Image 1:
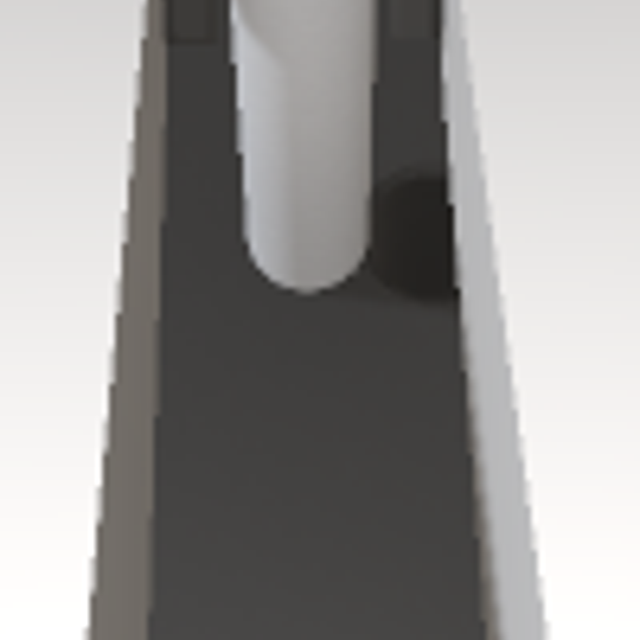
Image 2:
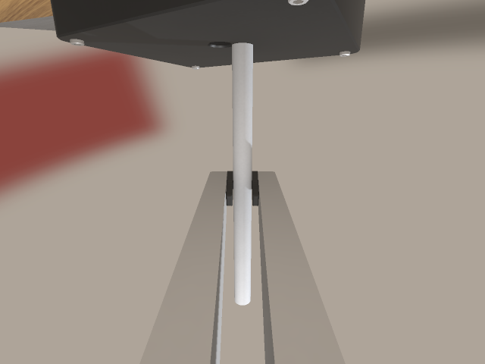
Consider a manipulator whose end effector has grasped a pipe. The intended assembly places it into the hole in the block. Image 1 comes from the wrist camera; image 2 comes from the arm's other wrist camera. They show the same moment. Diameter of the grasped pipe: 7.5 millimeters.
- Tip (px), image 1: (307, 232)
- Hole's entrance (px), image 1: (432, 232)
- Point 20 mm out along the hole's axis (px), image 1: (443, 99)
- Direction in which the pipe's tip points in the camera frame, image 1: [0.00, 0.53, 0.85]
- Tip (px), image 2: (242, 45)
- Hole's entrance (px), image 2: (220, 44)
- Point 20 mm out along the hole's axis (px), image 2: (221, 104)
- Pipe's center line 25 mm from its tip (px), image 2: (242, 118)
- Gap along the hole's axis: 0.1 mm
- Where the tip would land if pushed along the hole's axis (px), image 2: (242, 44)
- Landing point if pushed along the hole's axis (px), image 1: (307, 233)
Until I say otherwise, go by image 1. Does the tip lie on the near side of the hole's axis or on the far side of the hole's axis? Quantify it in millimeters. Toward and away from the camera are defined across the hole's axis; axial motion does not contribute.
0.4 mm to the near side
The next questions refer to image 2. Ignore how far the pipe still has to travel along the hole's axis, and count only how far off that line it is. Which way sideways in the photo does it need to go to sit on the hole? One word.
left
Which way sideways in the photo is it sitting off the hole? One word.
right
